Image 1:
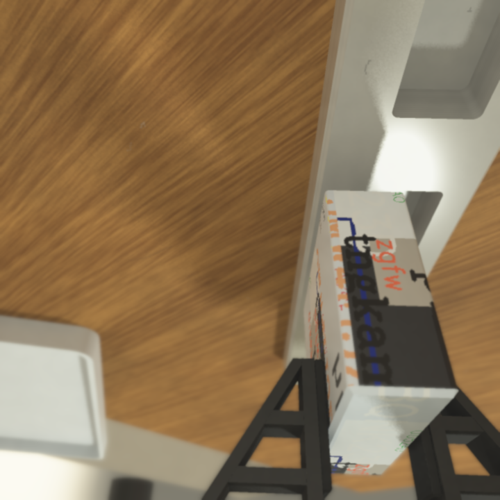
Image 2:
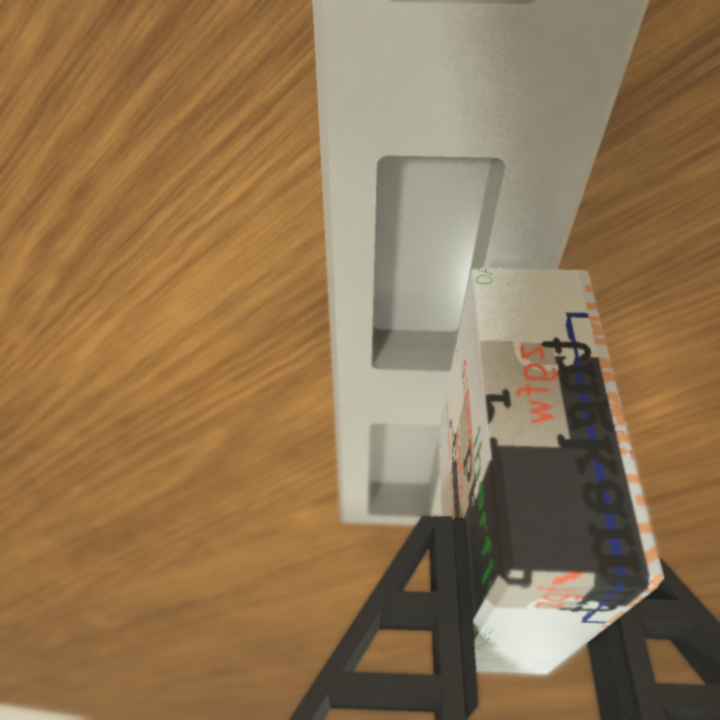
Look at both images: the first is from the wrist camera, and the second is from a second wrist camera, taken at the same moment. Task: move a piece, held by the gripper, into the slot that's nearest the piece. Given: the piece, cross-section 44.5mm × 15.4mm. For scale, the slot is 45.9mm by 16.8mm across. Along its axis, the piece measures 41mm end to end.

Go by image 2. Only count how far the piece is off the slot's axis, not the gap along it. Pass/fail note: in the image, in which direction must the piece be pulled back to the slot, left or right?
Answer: Left
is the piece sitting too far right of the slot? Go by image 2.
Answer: yes
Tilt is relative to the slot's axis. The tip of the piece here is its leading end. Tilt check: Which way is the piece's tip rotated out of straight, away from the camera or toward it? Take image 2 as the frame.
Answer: The tip is rotated 2° toward the camera.
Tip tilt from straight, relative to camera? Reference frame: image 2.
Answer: 2° toward the camera.
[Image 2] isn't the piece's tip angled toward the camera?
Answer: yes
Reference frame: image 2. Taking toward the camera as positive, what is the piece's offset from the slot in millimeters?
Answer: -11 mm
